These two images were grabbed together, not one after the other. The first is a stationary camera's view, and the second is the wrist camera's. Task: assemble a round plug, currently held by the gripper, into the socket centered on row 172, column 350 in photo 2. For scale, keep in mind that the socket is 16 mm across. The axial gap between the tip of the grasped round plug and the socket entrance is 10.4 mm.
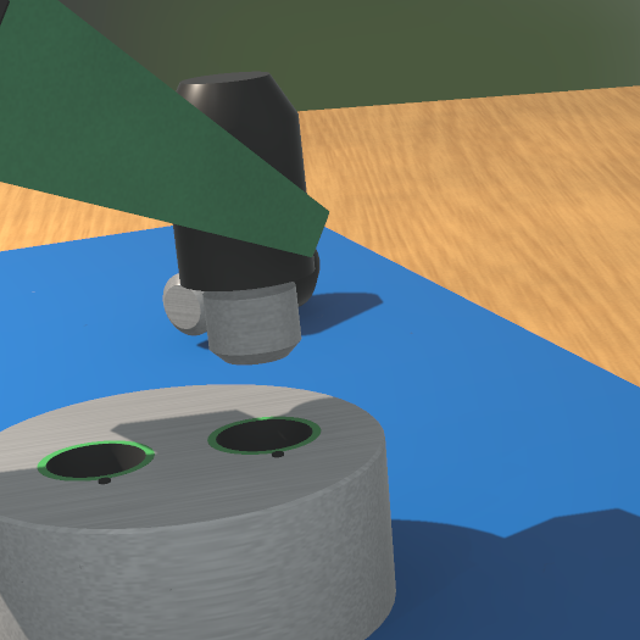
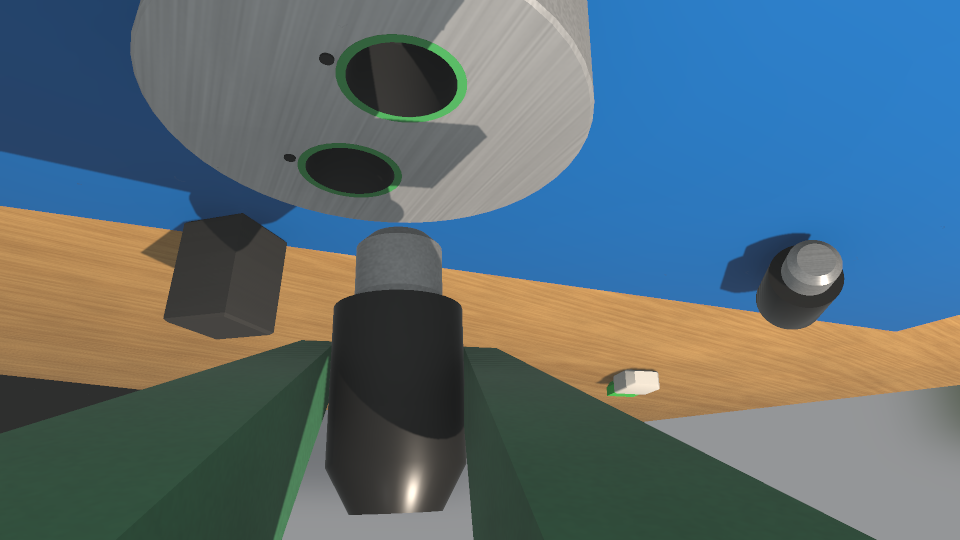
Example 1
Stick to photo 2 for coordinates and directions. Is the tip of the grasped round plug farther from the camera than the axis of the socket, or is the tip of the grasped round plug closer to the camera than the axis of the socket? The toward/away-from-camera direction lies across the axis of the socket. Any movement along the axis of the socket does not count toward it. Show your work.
Photo 2: tip at (399, 239), socket at (350, 172)
Photo 1: tip at (256, 356), socket at (264, 435)
Let g be the gap along the axis, d the offset away from photo 2's camera, and s the offset to the right in photo 2
s ≈ 10.0 mm
In photo 2 it looks 11.0 mm out along the axis: 0.86 g + 0.5 d - 0.03 s = 11.0
In photo 1 it looks -0.1 mm across the axis (right is positive): 0.91 d - 0.42 s = -0.1
Solving: g = 10.5 mm, d = 4.5 mm
=> farther
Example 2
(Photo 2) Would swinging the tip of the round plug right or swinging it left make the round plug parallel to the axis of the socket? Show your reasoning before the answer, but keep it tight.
Tip at (399, 239)
30 mm back along its center line: (397, 401)
If it were straight, that would be at (388, 401)
The difference has a component of 9.5 px right
At about 6.0 px/mm, that's 9.5 / 6.0 = 1.6 mm
Its tail end leans asin(1.6 / 30) = 3° that way, so its tip points left
=> right
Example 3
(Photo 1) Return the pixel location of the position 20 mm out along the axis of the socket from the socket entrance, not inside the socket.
(254, 318)
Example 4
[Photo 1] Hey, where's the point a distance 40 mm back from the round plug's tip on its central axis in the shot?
(230, 121)
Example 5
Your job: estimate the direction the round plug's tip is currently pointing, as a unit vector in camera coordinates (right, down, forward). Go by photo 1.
[0.09, 0.97, 0.23]
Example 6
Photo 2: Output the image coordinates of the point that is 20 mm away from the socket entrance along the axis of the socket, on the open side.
(339, 274)
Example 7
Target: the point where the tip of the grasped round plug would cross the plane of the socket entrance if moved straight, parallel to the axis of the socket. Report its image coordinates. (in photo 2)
(403, 190)
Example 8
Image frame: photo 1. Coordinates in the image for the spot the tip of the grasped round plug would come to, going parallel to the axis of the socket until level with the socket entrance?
(261, 414)
